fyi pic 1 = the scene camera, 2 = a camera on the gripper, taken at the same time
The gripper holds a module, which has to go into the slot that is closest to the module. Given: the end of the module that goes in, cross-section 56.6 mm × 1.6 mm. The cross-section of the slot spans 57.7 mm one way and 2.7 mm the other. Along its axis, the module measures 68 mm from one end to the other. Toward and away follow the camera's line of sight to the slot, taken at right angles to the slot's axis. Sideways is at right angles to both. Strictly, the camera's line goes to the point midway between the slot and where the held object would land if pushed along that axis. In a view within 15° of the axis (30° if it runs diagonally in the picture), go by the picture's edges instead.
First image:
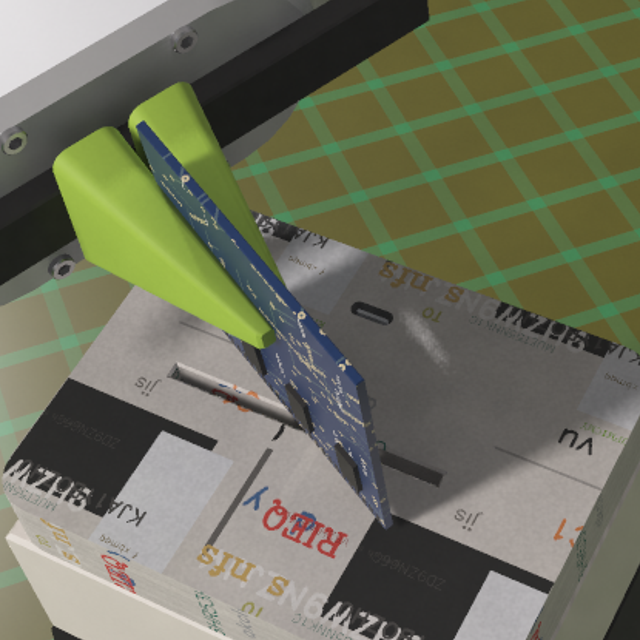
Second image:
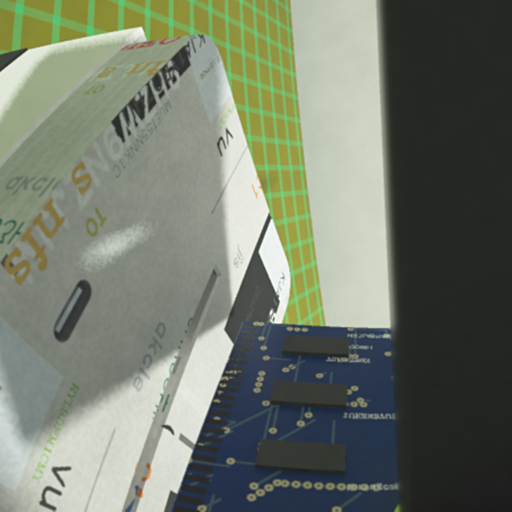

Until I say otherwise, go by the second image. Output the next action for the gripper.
Swing the module's rear end 4° down in the image and 11° closer to the camera, pivoting on its leading end. Turn it 25° counterclockwise, as seen from its rear end. Shift the module 2.0 mm closer to the camera. Then push it straight in.

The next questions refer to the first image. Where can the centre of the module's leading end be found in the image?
(294, 411)

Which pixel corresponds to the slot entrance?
(302, 422)

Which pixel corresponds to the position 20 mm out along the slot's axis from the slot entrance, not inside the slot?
(287, 363)

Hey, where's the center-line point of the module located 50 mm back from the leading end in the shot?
(260, 297)

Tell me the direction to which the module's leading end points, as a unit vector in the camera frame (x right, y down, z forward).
[0.06, 0.47, 0.88]

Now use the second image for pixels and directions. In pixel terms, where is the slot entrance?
(165, 405)

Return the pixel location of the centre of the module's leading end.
(206, 416)

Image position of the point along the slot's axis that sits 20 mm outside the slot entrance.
(277, 428)

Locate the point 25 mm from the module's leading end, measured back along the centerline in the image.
(362, 428)

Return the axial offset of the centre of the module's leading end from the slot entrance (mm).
7.0 mm

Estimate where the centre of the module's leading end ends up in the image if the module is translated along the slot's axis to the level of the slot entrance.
(171, 408)

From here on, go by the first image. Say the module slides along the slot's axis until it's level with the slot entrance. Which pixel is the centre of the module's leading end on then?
(299, 431)

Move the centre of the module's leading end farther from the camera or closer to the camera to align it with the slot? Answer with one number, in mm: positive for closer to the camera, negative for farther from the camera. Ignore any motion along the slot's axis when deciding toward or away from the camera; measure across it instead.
-1.7
